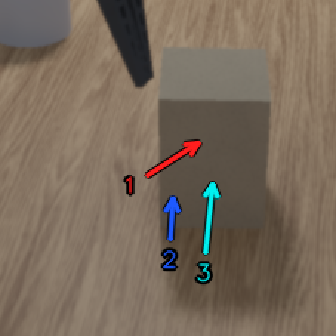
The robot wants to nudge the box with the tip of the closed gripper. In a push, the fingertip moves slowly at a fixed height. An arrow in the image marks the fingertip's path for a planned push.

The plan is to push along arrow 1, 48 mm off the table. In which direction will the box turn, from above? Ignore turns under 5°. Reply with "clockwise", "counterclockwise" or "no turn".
clockwise
